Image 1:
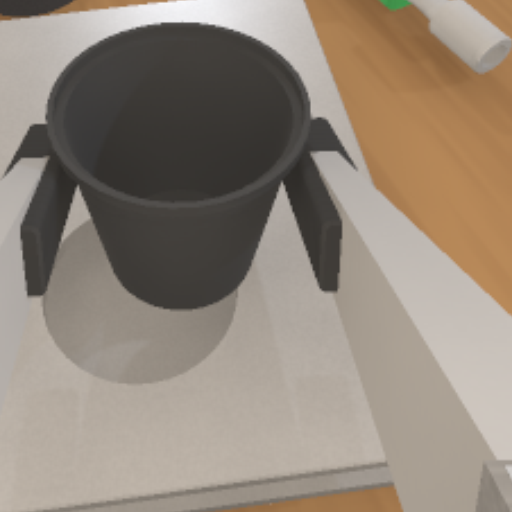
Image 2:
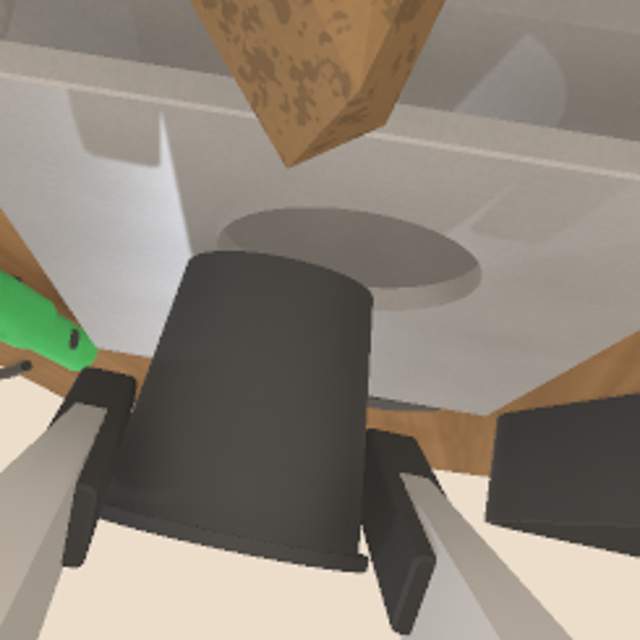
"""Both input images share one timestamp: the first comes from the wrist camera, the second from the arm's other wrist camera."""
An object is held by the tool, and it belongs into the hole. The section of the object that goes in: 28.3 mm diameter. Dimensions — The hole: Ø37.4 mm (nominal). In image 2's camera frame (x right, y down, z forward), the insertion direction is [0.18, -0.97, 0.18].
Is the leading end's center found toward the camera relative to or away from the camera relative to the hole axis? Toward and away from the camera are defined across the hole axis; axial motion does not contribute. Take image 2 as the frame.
away
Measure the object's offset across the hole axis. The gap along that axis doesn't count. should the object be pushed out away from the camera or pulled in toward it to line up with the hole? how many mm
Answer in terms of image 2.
pulled in toward the camera, 6 mm
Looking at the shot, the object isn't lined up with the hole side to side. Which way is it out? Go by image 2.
Left
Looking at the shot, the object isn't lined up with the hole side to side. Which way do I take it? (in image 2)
Right
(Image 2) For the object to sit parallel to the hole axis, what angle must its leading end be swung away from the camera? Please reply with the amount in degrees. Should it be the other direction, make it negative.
4.2
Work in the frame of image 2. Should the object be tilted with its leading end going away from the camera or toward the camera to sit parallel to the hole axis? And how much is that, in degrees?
away, 4.2°
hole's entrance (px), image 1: (139, 286)
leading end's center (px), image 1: (180, 245)
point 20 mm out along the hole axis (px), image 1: (130, 232)
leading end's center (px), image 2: (279, 283)
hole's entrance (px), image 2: (345, 266)
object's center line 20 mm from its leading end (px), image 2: (252, 413)
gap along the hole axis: 2 mm
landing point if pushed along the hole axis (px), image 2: (281, 271)
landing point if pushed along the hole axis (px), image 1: (181, 250)
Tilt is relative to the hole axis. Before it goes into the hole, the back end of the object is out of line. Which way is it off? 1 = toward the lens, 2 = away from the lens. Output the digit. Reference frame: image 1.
2
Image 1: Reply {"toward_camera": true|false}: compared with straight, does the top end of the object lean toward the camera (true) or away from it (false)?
{"toward_camera": false}
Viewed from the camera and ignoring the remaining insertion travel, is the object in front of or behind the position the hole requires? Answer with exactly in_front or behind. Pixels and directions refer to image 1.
behind
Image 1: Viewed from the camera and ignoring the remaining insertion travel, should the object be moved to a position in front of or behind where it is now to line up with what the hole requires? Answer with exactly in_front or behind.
in_front
